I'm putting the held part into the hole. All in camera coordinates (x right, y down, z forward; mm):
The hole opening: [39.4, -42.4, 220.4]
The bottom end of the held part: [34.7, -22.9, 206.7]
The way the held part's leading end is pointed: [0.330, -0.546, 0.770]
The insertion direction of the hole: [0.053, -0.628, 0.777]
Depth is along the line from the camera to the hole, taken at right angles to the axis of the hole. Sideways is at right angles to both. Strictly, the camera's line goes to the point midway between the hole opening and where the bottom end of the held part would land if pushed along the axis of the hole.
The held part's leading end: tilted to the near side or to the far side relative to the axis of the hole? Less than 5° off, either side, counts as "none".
far side

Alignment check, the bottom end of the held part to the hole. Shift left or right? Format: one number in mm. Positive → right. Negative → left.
+5

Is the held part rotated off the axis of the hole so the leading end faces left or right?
right

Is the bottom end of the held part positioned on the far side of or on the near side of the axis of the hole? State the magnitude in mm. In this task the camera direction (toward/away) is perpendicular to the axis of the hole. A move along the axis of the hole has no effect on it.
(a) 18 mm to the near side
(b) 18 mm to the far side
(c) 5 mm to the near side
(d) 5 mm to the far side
d
